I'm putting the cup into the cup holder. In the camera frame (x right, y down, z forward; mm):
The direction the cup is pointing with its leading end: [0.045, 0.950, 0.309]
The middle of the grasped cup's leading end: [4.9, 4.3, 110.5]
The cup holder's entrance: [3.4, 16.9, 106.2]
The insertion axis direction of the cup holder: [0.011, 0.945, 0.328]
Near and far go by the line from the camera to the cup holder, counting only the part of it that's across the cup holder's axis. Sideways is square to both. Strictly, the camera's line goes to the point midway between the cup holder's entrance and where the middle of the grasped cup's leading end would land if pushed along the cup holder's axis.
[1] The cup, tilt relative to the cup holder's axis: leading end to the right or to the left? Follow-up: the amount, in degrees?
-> 2 deg right

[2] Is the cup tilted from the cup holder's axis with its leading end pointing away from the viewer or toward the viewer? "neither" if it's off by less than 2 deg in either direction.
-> neither

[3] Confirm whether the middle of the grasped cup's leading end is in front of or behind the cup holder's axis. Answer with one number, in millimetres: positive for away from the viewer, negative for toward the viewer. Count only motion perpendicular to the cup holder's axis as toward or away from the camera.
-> 8

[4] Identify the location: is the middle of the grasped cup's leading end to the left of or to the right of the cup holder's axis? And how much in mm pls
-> 1 mm right
